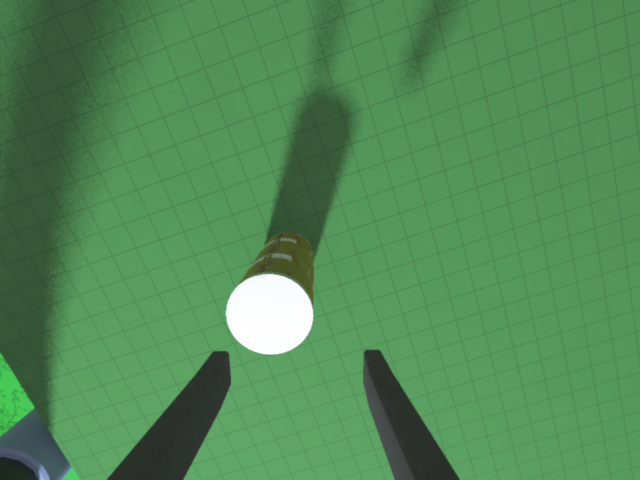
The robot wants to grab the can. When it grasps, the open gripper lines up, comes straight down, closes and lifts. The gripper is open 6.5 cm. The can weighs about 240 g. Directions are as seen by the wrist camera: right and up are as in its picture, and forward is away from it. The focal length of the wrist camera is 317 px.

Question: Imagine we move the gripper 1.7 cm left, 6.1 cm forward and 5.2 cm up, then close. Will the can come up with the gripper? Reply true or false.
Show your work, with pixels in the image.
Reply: Open fingertips: (231, 255) and (326, 255)
Their height above the table: 10.6 cm
Way in: clear.
The fingers overlap it by 2.8 cm from their tips.
They meet a corner or a slope.
That's too steep for friction to hold.
Answer: false

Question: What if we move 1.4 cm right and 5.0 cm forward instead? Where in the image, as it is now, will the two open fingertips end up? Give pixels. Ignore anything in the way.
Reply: (274, 337) and (374, 336)

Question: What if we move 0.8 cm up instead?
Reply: (229, 353) and (362, 351)

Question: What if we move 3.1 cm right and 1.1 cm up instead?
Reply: (294, 345) and (427, 344)

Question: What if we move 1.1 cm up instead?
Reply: (230, 345) and (363, 344)

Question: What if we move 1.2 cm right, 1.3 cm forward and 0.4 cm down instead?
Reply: (259, 366) and (382, 365)

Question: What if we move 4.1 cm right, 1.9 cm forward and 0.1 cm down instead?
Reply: (315, 357) and (433, 356)
